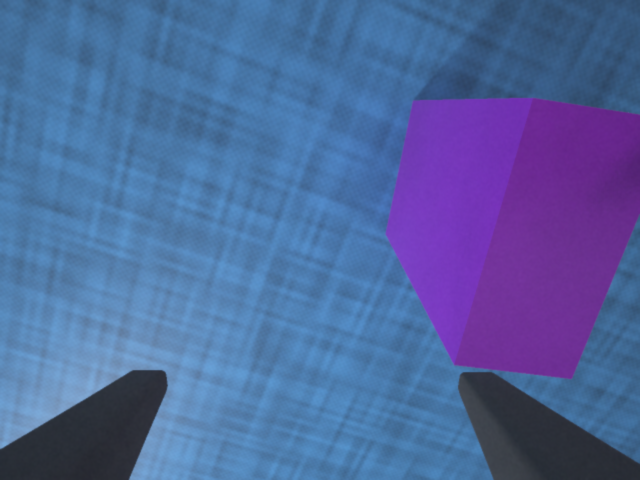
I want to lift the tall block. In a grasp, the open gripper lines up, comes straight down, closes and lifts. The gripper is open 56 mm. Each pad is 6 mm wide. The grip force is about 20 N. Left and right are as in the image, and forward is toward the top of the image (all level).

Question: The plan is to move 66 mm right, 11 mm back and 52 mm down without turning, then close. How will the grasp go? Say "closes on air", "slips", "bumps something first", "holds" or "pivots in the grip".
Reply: bumps something first

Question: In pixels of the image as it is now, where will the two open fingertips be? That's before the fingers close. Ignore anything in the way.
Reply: (432, 301) and (603, 302)

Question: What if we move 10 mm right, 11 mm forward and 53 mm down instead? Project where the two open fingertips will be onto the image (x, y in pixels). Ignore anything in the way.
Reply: (256, 237) and (437, 239)

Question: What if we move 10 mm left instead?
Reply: (113, 380) and (406, 381)

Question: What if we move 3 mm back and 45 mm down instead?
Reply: (220, 288) and (407, 290)

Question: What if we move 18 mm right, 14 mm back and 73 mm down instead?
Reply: (288, 284) and (437, 285)

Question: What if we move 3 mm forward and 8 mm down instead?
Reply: (178, 344) and (448, 346)

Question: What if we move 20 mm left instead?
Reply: (62, 380) and (355, 382)
